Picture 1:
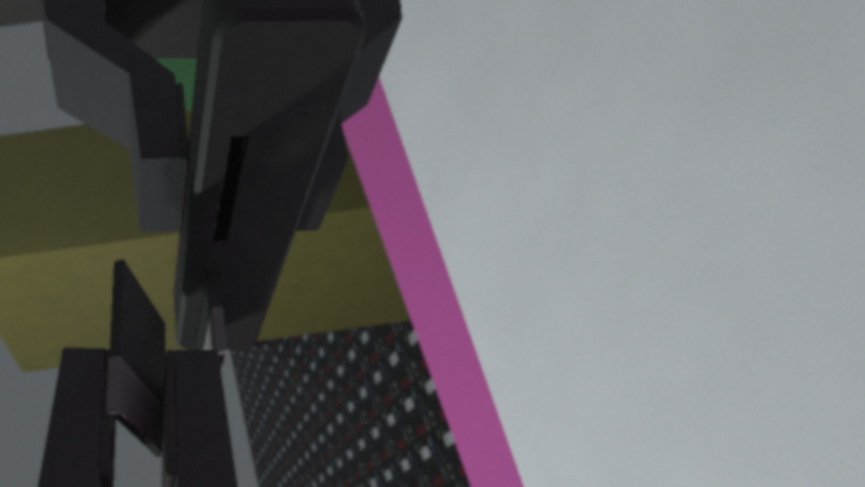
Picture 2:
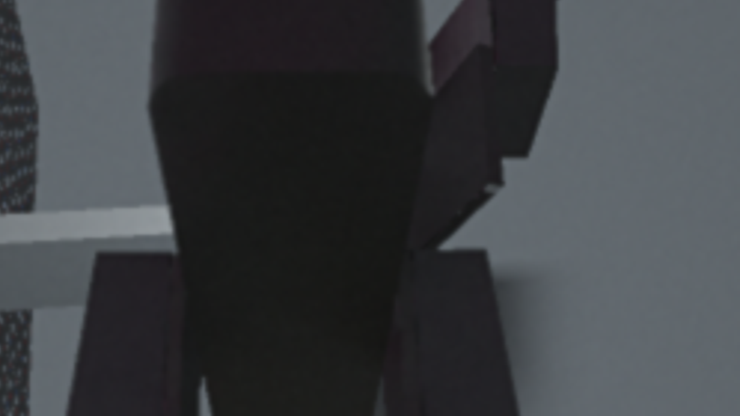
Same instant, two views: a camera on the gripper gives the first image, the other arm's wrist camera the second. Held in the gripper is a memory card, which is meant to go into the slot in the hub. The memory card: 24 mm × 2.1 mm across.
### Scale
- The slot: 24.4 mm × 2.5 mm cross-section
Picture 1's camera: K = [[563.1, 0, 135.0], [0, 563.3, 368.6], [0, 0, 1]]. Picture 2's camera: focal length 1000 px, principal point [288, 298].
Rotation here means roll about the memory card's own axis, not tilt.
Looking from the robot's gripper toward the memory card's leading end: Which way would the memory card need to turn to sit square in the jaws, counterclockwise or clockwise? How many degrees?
clockwise, 22°
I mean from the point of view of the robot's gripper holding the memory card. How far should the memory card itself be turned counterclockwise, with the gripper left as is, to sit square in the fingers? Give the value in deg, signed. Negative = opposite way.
-22
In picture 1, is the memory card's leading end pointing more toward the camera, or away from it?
away
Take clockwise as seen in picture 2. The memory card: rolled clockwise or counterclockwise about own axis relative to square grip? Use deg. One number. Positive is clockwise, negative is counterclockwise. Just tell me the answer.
22
